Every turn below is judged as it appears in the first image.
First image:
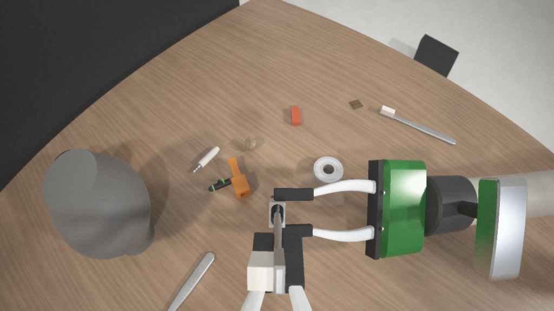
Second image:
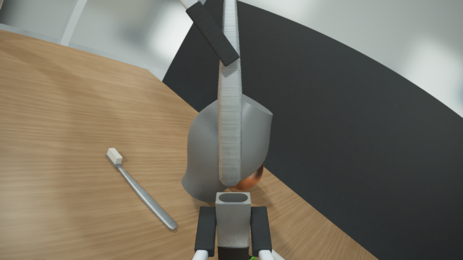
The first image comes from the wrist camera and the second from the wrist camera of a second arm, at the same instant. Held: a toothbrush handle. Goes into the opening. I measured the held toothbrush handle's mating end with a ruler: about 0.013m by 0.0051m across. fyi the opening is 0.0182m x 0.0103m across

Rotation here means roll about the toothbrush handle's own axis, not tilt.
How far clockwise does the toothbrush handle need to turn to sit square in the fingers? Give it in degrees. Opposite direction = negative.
0.0
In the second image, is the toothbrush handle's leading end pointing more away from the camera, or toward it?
away
